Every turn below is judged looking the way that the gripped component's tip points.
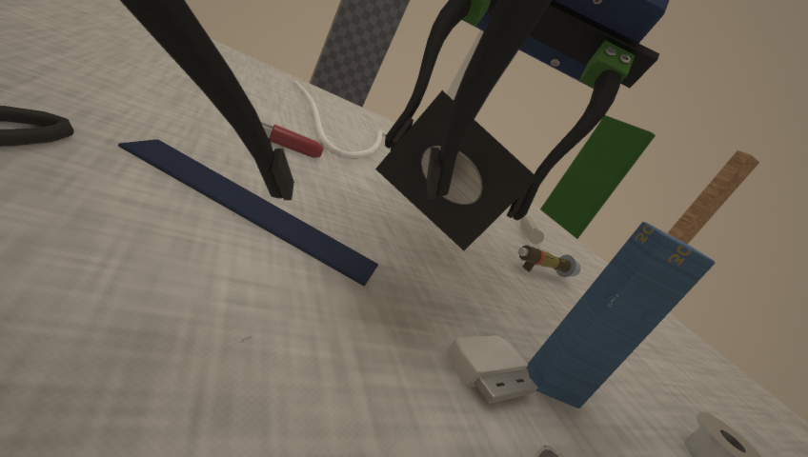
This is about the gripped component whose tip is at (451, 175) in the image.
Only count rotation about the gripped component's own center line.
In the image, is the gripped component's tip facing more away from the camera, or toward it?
Toward
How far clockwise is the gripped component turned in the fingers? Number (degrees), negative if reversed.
-13
